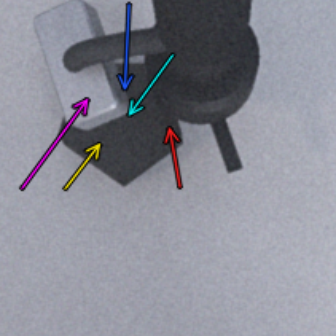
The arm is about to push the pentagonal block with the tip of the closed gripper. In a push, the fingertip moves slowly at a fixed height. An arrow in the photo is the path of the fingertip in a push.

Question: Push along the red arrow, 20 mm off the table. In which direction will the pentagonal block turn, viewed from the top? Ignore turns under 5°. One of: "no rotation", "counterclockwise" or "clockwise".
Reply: counterclockwise

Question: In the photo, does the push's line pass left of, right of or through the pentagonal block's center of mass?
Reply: Right of it

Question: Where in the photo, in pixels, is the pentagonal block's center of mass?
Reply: (121, 120)

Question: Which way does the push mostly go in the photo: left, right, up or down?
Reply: up

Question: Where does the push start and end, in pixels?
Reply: From (180, 187) to (169, 129)
